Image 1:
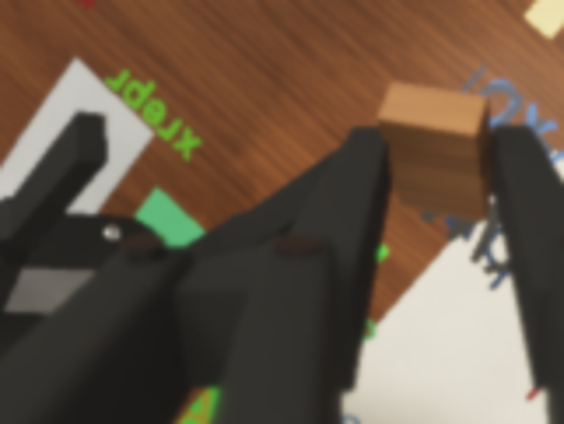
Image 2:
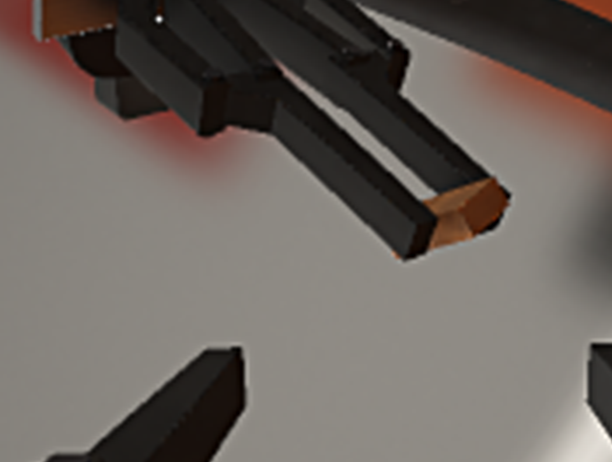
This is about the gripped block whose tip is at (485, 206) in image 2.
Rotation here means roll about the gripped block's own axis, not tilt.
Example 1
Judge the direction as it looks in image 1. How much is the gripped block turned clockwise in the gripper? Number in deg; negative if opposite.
16
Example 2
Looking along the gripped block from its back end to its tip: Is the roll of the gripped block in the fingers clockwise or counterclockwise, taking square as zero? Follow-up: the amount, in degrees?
clockwise, 16°
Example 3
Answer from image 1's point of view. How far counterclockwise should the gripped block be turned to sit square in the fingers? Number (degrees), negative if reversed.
16
